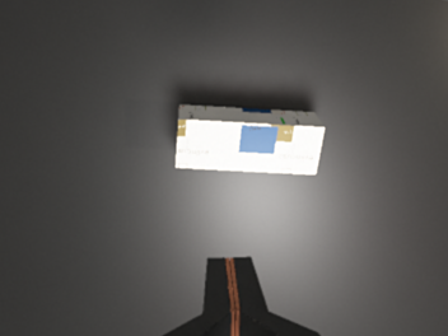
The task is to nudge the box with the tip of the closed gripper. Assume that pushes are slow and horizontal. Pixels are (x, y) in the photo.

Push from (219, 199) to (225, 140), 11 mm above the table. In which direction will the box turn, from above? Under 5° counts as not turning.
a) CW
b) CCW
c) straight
a
